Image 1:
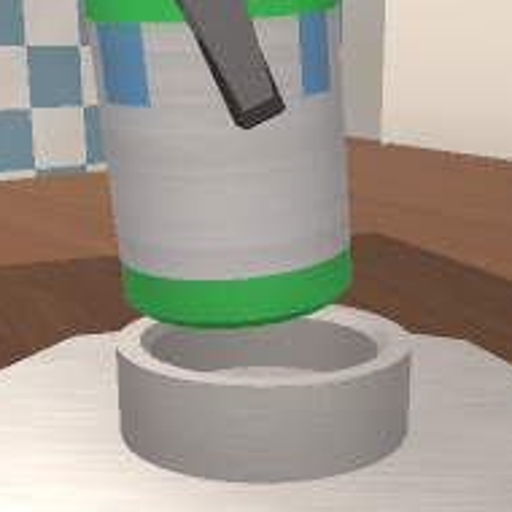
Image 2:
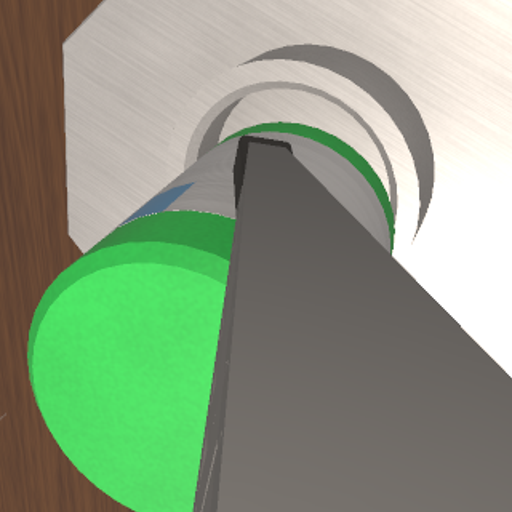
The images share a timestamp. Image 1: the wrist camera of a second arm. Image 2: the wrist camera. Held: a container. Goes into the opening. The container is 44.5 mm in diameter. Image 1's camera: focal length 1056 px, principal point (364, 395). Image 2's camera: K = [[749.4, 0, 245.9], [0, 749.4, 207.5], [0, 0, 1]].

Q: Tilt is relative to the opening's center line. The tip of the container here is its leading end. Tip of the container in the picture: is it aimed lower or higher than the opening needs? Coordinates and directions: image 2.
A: lower
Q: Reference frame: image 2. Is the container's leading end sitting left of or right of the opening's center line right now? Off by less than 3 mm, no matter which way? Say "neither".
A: right
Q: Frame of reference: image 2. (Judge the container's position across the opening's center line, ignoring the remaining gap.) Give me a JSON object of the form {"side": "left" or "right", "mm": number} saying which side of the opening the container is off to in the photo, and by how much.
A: {"side": "right", "mm": 4}
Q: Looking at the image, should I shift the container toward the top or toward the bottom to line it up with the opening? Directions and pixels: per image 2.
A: Shift it toward the top of the image.
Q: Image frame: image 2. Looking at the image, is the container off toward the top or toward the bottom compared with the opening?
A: It's off toward the bottom of the image.
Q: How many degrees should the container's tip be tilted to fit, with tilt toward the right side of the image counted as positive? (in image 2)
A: 6°
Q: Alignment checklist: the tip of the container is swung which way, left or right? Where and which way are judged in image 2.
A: left
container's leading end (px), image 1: (240, 293)
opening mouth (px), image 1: (265, 337)
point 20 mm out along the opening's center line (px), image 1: (265, 238)
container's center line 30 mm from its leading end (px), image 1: (226, 140)
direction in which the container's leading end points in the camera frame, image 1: [0.04, 0.91, 0.41]
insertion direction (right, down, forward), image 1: [-0.03, 0.94, 0.34]
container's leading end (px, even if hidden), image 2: (288, 223)
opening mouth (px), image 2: (284, 193)
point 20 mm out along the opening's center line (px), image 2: (251, 227)
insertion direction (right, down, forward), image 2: [0.38, -0.35, 0.86]
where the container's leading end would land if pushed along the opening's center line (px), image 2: (302, 208)
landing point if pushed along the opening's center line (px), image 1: (241, 335)
